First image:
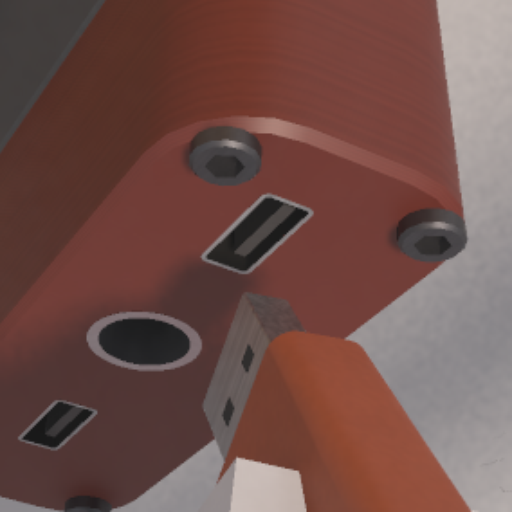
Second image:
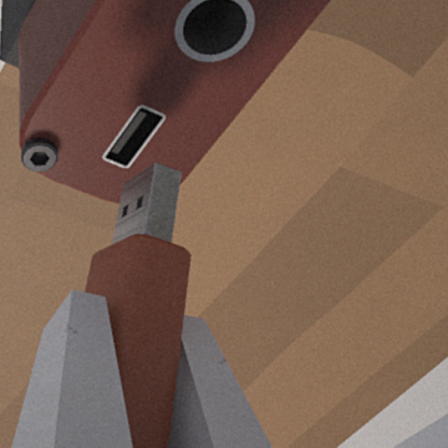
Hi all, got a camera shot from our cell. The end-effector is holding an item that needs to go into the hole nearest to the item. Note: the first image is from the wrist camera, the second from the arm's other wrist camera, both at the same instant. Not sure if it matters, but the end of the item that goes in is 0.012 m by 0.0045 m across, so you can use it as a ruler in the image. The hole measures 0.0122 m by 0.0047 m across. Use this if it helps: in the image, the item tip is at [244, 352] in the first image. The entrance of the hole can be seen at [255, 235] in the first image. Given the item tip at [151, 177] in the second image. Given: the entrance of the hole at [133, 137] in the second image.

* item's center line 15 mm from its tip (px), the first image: [295, 457]
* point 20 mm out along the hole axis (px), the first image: [250, 432]
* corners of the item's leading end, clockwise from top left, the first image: [242, 290], [288, 298], [245, 413], [200, 406]
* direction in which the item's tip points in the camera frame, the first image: [-0.23, -0.29, 0.93]
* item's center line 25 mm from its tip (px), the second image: [123, 346]
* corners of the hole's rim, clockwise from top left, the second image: [140, 106], [163, 116], [126, 166], [104, 157]
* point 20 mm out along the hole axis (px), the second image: [155, 219]
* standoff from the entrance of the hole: 12 mm
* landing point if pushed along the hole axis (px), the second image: [138, 132]
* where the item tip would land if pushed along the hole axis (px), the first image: [247, 241]

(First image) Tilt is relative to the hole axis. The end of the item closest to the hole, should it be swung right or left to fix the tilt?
It should be swung right.

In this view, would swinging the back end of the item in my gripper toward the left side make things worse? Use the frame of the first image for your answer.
No

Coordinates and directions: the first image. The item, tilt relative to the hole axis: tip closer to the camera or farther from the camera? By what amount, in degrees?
farther, 28°

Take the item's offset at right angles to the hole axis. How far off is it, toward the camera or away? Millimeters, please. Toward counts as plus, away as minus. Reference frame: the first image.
-1 mm

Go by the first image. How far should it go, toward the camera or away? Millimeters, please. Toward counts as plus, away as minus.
+1 mm

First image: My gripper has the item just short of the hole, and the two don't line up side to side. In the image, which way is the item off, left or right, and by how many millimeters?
Left, 1 mm

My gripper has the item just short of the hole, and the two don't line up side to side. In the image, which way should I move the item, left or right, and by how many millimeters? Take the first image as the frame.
Right, 1 mm

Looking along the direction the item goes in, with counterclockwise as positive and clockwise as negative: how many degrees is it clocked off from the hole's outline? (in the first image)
7°

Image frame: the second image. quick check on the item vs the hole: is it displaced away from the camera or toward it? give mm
toward the camera, 1 mm

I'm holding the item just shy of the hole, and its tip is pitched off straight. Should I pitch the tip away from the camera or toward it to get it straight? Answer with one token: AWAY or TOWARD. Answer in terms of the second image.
AWAY

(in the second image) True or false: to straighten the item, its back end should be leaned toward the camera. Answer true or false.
true
